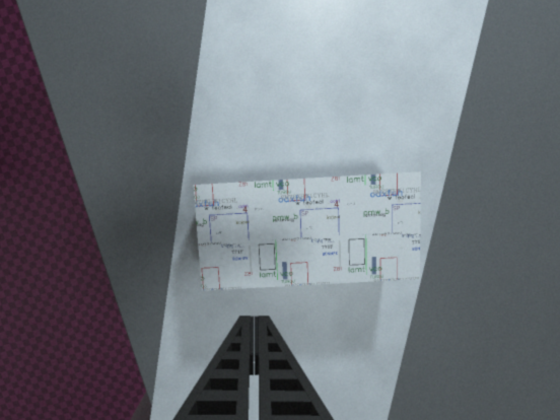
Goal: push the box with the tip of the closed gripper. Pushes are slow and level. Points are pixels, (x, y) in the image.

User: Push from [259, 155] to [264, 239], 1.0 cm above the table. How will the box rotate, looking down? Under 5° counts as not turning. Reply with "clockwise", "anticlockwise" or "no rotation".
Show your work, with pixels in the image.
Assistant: In the image, it goes mostly down.
The center of mass is at [302, 228]. Projected to the push's height, it's at [298, 226].
The push's line passes left of the center of mass.
Pushing down, left of the center of mass, turns it counterclockwise.
Answer: anticlockwise
